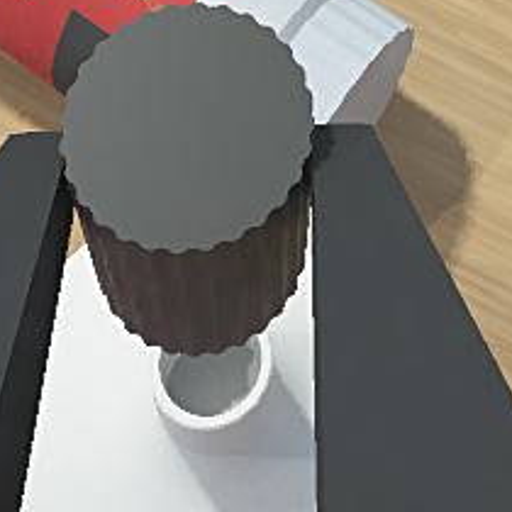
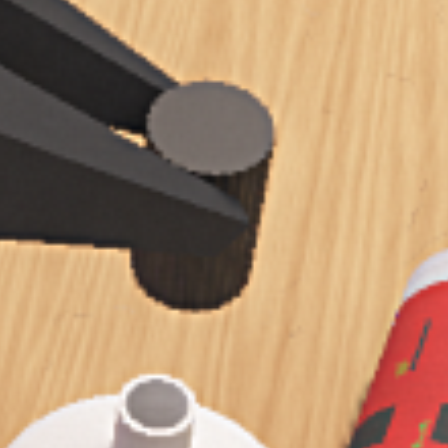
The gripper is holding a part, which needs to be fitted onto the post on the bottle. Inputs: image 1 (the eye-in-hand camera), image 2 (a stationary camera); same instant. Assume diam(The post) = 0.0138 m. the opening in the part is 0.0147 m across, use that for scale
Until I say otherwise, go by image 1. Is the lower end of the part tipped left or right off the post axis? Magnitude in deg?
1° left
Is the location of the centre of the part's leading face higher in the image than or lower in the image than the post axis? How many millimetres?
2.2 mm higher
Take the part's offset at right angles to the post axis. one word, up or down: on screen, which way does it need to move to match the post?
down
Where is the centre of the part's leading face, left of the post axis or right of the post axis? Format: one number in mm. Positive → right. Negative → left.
0.4
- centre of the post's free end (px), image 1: (210, 360)
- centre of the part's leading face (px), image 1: (202, 242)
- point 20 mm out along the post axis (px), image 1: (202, 311)
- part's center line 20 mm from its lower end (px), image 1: (194, 170)
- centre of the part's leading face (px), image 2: (190, 265)
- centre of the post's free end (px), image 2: (157, 404)
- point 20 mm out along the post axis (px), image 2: (167, 327)
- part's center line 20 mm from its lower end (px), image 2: (203, 179)
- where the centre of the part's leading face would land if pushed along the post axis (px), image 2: (170, 404)
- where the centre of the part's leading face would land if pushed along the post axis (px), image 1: (216, 338)
